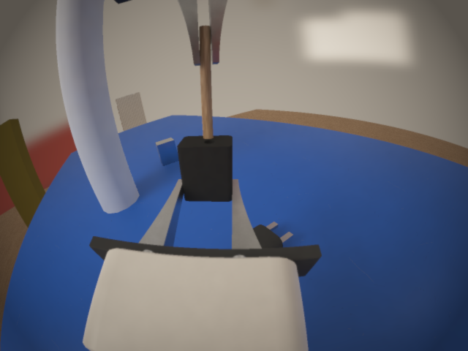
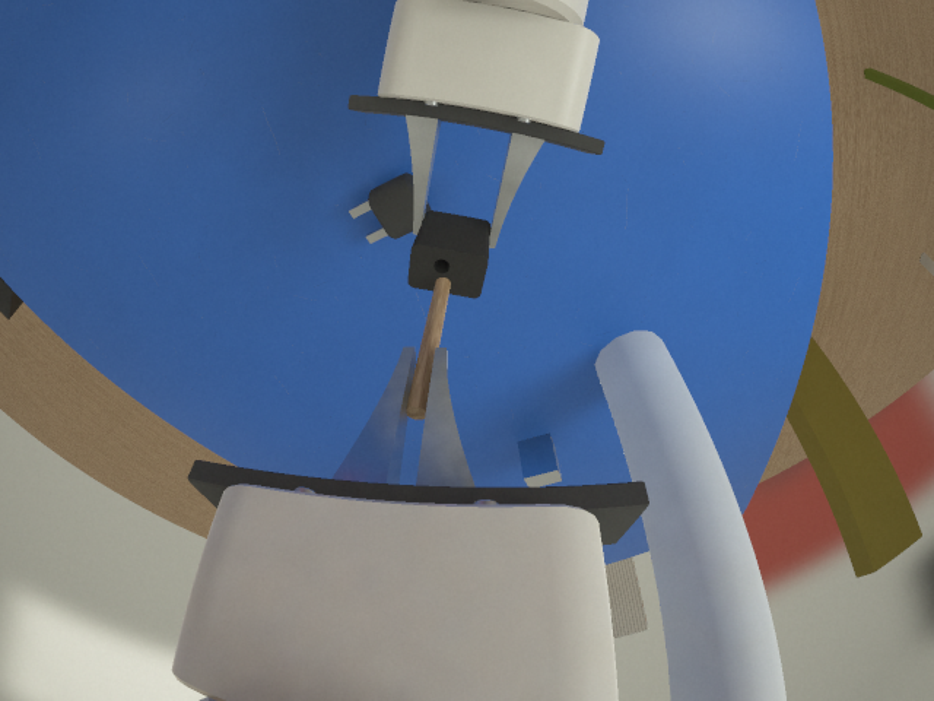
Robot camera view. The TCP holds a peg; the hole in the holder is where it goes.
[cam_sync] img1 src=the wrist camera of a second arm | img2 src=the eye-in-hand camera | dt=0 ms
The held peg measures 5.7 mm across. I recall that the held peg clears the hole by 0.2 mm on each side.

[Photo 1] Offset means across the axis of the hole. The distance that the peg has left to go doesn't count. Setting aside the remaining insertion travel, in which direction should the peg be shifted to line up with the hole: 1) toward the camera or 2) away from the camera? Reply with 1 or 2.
1

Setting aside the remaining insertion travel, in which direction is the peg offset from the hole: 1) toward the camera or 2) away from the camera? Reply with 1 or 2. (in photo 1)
2

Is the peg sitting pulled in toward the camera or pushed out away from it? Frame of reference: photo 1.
Pushed out away from the camera, 7.4 mm.
